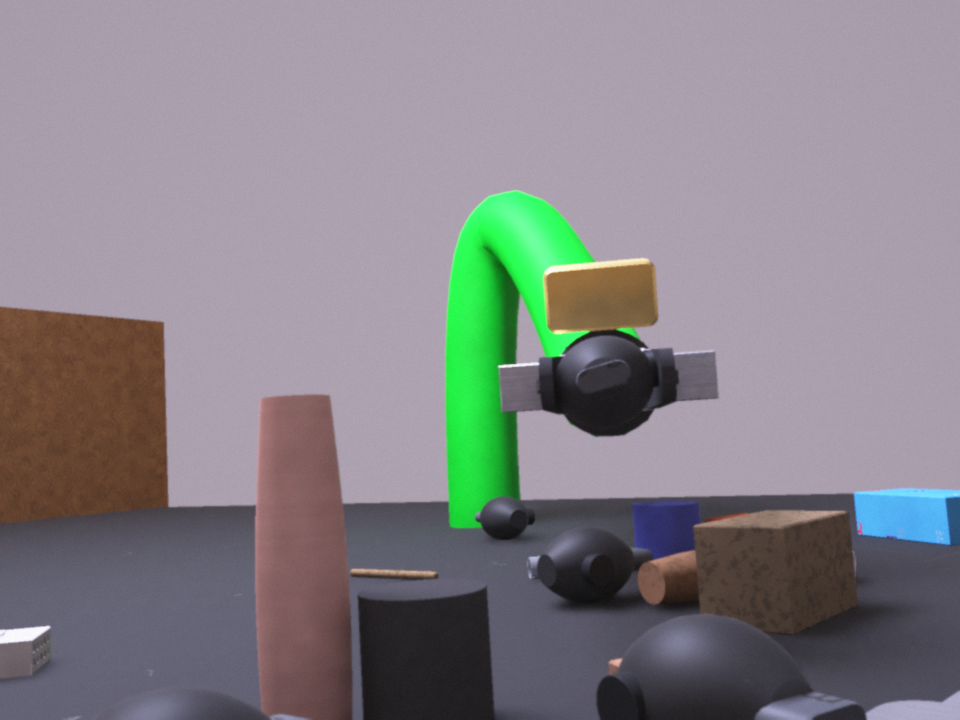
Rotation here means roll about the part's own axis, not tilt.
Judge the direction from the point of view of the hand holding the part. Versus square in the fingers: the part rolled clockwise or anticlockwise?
Clockwise
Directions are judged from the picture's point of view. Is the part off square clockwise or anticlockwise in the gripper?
Anticlockwise
